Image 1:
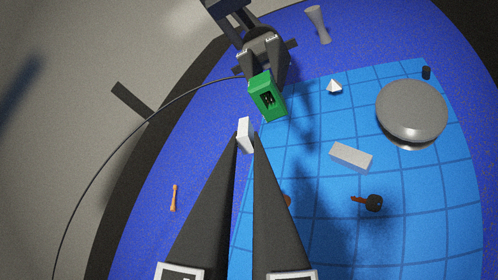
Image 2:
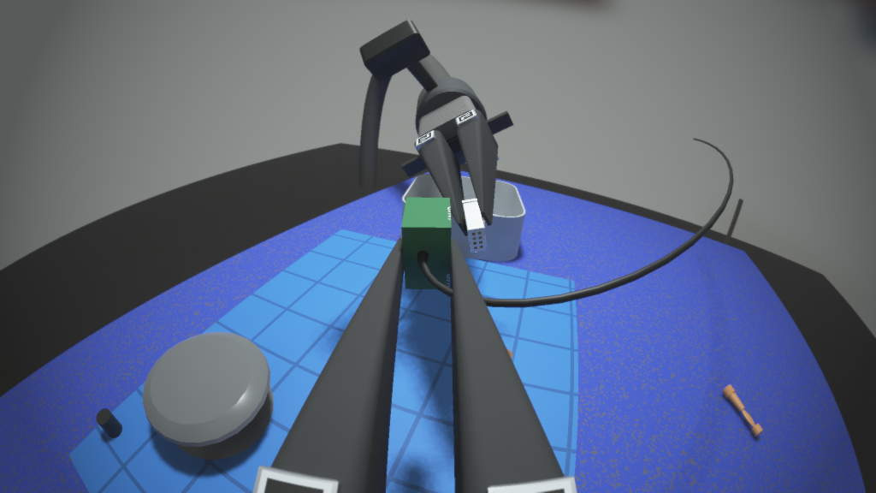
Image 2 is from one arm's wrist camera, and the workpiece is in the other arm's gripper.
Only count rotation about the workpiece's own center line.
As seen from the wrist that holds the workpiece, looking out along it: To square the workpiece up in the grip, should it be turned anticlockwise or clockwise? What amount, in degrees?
Clockwise, 19 degrees

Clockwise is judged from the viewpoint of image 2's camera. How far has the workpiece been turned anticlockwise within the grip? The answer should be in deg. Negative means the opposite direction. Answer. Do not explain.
-19

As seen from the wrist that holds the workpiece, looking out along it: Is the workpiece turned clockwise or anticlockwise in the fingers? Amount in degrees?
Anticlockwise, 19 degrees
